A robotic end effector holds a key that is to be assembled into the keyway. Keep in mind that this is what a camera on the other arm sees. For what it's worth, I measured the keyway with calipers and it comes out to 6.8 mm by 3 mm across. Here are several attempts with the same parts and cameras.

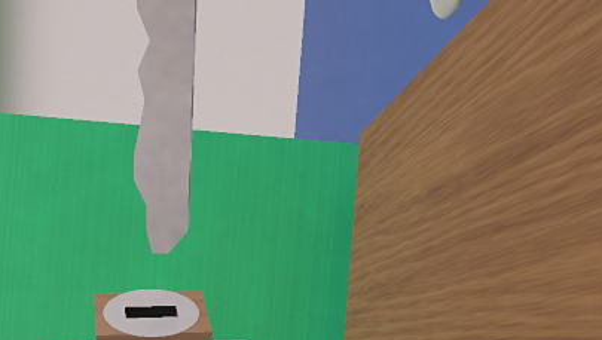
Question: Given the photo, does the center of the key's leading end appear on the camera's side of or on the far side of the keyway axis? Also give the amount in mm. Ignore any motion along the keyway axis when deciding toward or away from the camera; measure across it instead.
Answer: 0.0 mm
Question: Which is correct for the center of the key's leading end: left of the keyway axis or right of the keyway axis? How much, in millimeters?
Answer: right, 1.2 mm
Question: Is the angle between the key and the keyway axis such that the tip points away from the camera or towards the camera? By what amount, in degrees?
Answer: 0 degrees
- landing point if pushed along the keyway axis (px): [160, 312]

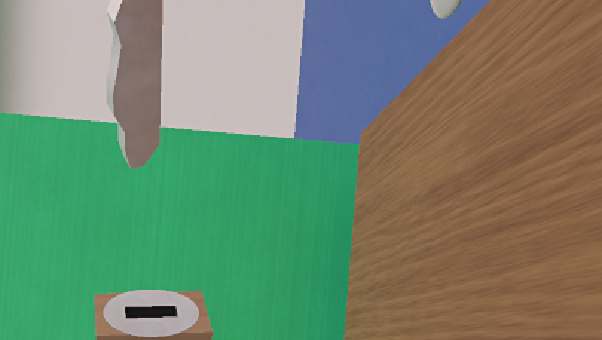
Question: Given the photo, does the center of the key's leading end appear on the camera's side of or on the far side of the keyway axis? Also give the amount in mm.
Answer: far side, 16.9 mm
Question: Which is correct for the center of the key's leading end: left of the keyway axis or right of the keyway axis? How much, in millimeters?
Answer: left, 2.4 mm
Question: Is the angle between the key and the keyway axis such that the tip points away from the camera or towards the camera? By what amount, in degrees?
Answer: away, 19 degrees
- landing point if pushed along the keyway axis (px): [134, 255]

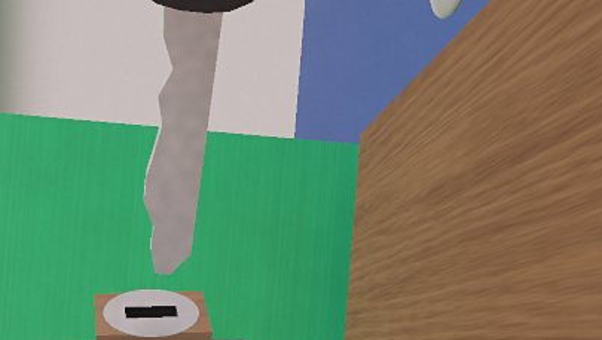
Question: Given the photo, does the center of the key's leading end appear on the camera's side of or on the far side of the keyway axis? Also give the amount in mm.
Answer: far side, 0.9 mm
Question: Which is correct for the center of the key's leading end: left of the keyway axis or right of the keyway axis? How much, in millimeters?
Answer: right, 1.3 mm
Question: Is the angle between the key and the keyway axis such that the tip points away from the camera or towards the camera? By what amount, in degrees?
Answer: towards, 2 degrees
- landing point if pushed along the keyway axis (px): [161, 309]

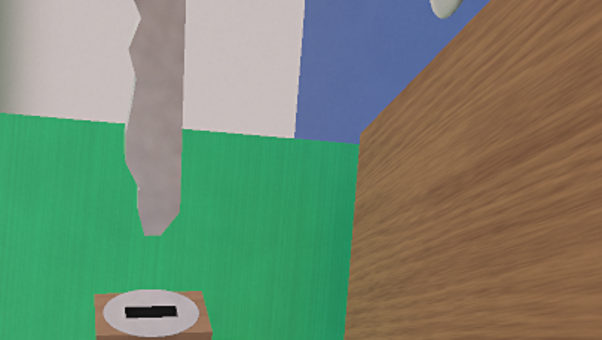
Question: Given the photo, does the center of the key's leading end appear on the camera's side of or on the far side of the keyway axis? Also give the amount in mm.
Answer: 0.0 mm
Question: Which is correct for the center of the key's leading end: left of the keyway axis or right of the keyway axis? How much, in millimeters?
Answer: 0.0 mm
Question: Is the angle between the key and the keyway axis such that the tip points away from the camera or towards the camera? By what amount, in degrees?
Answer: 0 degrees
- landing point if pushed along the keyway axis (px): [151, 312]

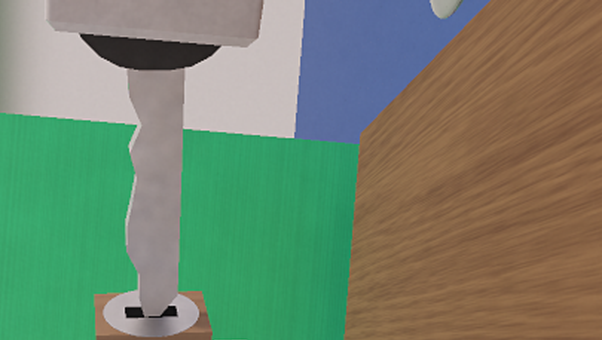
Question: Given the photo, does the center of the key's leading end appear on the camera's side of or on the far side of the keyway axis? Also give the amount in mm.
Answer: 0.0 mm
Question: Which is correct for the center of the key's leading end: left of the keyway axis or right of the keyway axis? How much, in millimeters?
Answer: 0.0 mm
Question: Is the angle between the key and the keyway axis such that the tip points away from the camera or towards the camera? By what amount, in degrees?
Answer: 0 degrees
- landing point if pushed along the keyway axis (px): [151, 312]

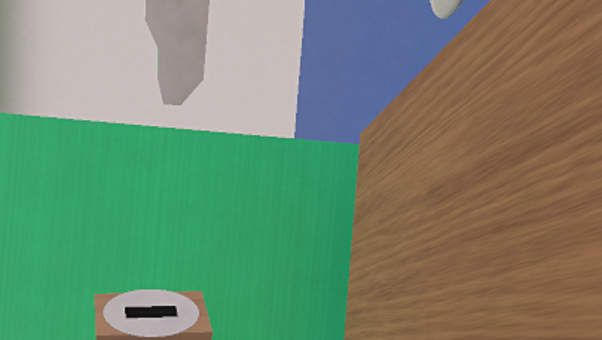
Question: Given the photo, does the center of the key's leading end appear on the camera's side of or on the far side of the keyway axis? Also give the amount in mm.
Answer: camera's side, 0.2 mm
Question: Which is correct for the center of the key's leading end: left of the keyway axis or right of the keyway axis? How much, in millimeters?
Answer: right, 2.1 mm
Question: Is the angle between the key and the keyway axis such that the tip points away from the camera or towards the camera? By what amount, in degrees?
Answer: away, 11 degrees
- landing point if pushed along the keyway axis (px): [167, 313]
